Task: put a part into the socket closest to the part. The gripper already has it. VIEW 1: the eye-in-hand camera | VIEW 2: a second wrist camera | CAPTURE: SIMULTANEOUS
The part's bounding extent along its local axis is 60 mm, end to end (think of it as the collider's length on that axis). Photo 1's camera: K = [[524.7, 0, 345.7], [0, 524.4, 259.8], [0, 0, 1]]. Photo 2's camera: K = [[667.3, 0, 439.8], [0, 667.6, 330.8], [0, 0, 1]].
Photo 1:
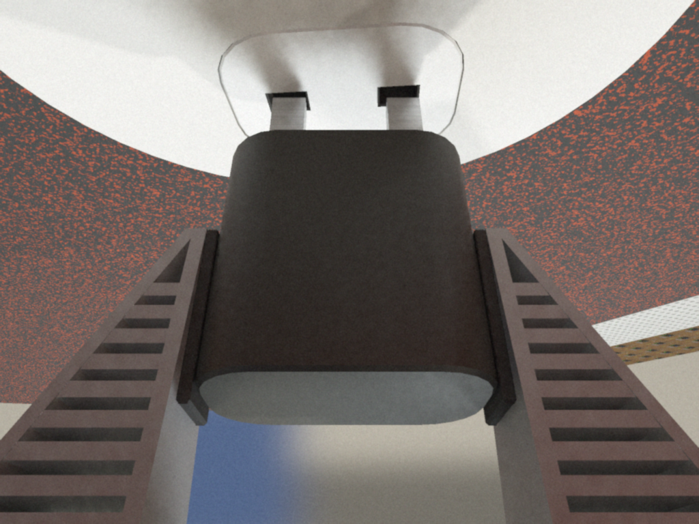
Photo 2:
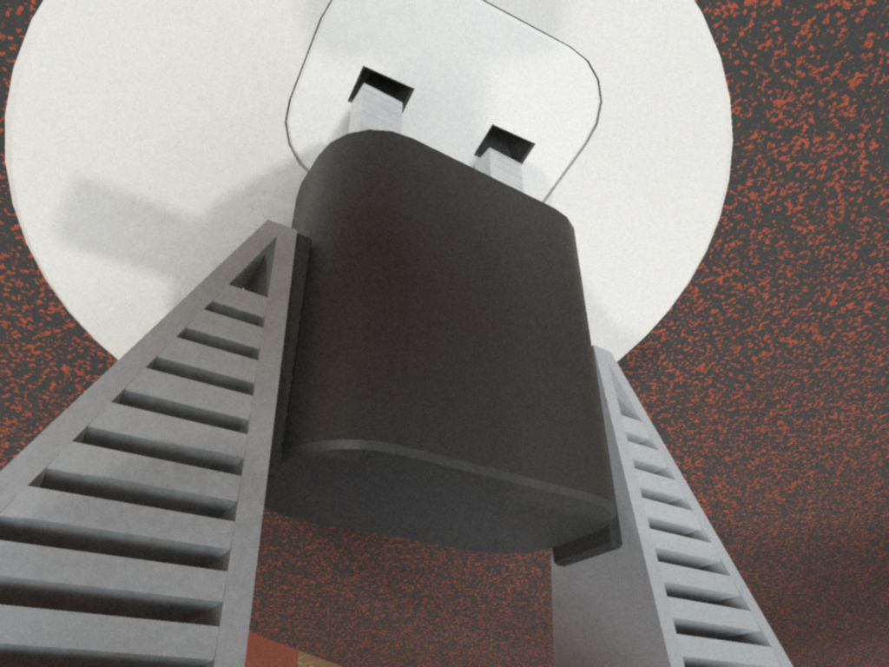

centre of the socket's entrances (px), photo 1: (343, 99)
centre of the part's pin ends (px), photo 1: (346, 104)
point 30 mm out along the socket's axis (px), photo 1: (344, 235)
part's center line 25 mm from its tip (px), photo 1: (346, 202)
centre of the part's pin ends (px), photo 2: (440, 132)
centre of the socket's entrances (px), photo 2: (445, 123)
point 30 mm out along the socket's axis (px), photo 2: (470, 242)
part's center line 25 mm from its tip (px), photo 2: (440, 257)
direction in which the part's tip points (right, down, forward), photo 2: [0.00, -0.83, 0.56]
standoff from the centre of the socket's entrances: 2.0 mm
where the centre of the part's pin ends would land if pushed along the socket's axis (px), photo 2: (439, 126)
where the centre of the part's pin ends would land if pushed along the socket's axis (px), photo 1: (346, 96)
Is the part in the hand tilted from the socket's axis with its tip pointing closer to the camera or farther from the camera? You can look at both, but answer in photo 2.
closer
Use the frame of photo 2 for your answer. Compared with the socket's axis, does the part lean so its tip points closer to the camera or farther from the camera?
closer
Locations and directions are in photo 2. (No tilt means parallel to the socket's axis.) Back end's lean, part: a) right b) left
b
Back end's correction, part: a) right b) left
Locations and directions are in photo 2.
a
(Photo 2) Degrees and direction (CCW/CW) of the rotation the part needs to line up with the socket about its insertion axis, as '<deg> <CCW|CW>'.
4 CCW
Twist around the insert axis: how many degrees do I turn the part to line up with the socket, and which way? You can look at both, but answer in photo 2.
4°, counterclockwise
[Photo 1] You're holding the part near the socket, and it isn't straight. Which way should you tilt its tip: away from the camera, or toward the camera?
toward
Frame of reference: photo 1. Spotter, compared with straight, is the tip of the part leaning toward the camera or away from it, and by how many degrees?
Away from the camera, 12°
